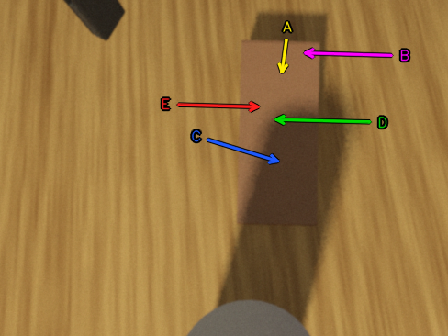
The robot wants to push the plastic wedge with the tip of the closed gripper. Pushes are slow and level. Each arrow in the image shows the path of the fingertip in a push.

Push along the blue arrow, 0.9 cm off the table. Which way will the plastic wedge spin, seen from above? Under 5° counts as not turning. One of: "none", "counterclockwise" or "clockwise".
counterclockwise
